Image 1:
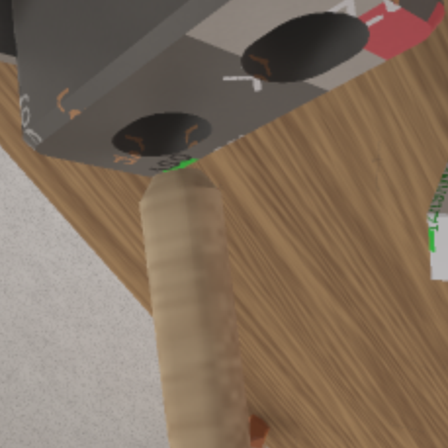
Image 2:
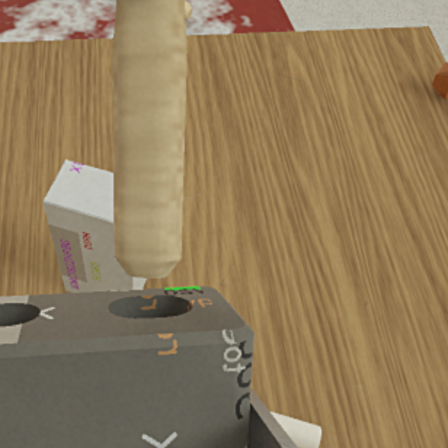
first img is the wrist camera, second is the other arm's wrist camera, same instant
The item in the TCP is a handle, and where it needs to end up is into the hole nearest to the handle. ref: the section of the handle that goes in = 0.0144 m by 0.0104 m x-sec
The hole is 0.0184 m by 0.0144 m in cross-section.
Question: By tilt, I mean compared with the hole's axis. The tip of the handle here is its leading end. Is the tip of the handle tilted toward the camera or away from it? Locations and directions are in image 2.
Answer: toward

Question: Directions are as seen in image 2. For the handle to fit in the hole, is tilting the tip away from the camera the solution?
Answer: Yes

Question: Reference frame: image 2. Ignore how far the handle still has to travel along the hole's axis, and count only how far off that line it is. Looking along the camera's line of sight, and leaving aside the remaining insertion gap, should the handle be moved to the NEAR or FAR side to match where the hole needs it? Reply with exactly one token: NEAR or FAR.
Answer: NEAR

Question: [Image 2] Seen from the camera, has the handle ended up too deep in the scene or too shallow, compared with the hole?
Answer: Too deep

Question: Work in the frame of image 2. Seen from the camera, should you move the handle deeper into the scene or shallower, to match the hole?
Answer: Shallower
